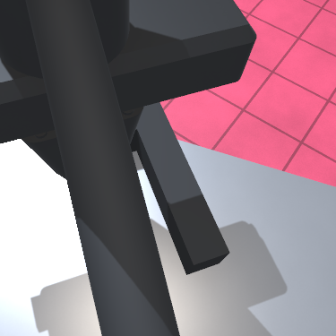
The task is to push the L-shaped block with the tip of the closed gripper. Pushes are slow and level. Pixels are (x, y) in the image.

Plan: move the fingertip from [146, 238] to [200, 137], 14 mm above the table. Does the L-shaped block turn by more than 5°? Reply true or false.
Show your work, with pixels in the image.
In the image, it goes mostly up.
The center of mass is at [149, 167].
The push's line passes right of the center of mass.
Pushing up, right of the center of mass, turns it counterclockwise.
Answer: true
